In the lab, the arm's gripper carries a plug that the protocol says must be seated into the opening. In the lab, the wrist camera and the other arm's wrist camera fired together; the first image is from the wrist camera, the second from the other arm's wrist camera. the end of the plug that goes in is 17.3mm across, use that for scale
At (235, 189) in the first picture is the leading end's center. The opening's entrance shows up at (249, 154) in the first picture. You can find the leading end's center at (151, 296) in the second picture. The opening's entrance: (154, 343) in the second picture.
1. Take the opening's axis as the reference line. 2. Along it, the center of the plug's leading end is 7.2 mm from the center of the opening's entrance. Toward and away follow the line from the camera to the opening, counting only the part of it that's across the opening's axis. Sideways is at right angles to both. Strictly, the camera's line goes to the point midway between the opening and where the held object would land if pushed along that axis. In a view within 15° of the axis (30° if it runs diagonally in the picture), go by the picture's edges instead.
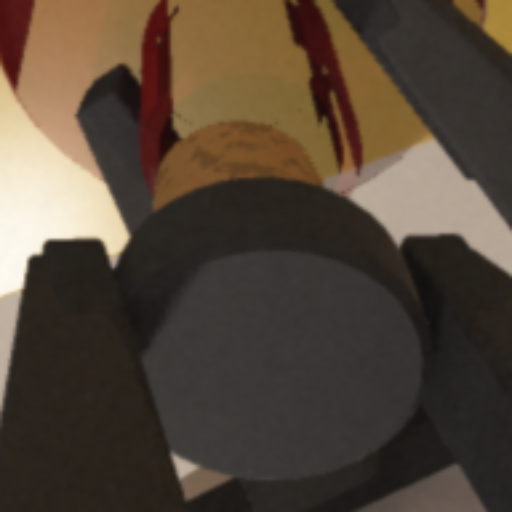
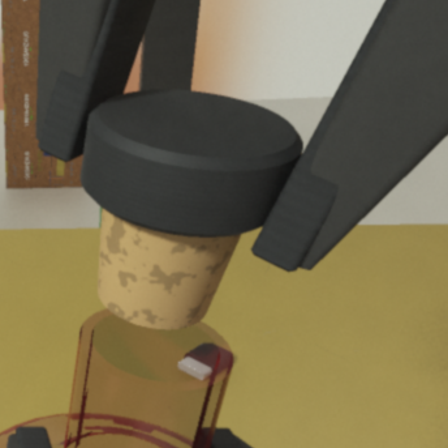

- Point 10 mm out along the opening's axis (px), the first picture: (256, 206)
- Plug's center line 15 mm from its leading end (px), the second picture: (174, 200)

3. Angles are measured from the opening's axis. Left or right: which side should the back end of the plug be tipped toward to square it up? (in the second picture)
Left

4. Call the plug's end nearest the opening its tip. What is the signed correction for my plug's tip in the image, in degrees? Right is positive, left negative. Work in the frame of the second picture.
2°
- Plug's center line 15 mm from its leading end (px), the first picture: (254, 286)
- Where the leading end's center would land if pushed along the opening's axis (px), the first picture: (231, 153)

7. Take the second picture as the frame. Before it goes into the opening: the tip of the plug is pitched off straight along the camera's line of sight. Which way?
Away from the lens

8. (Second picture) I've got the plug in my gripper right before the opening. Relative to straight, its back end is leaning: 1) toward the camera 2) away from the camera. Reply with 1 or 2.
1
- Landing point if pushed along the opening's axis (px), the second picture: (143, 339)
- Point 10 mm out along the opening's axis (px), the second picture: (166, 283)

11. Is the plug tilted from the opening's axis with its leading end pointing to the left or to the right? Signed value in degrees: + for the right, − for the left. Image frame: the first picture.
-2

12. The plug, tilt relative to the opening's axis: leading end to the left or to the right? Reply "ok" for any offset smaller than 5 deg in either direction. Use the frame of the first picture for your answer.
ok
